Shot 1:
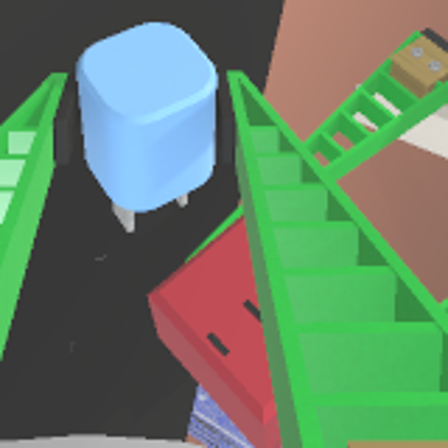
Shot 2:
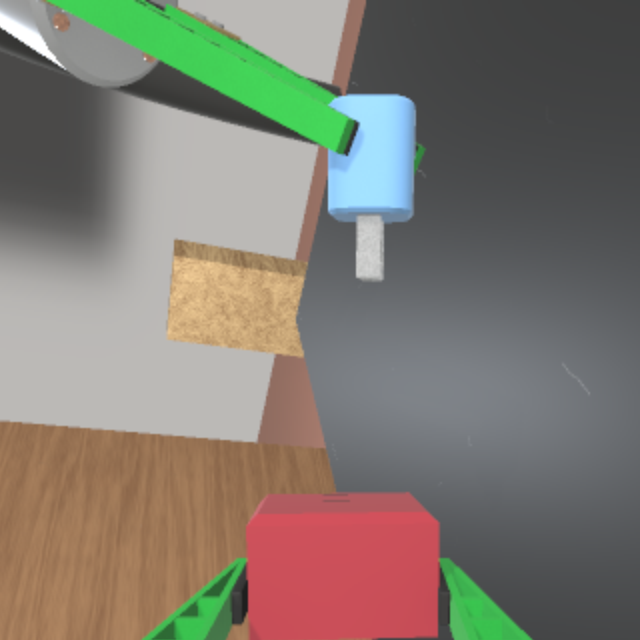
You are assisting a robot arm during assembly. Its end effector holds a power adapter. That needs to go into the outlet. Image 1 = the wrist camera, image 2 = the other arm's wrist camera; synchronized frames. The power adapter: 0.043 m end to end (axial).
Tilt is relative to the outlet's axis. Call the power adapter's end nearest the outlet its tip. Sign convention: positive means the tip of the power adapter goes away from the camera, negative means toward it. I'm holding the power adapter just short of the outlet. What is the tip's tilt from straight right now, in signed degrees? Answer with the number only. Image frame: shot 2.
8
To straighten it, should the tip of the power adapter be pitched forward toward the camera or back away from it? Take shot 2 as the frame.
The tip should be pitched forward toward the camera.
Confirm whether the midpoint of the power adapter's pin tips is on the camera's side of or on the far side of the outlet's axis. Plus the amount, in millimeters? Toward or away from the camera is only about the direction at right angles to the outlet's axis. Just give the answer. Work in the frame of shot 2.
far side, 11.2 mm
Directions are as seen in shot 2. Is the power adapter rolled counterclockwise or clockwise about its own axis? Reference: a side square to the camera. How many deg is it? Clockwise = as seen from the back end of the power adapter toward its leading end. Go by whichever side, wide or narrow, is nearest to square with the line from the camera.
clockwise, 5°
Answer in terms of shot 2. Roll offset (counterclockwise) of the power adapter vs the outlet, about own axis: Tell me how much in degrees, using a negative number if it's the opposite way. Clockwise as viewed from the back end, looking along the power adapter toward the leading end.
-9
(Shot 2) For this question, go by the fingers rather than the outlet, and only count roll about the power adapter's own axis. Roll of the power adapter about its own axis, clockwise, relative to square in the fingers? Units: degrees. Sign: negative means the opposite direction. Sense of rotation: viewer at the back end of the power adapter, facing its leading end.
-30
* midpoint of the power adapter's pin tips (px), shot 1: [150, 208]
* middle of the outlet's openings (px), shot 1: [236, 327]
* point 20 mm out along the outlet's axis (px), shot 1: [231, 292]
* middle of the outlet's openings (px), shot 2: [335, 497]
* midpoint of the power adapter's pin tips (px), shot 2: [370, 279]
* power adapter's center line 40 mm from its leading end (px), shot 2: [372, 119]
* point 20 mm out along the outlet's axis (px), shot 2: [335, 423]
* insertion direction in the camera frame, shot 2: [0.01, 0.99, 0.12]
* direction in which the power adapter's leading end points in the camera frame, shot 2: [-0.01, 0.97, 0.25]
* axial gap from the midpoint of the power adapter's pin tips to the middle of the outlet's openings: 59.3 mm
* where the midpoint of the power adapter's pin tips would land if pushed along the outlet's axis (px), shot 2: [370, 491]
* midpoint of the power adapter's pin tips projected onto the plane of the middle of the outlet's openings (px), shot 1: [178, 326]
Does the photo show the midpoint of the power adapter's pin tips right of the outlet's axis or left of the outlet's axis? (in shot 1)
left
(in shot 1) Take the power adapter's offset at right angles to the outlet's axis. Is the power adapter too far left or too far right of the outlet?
left
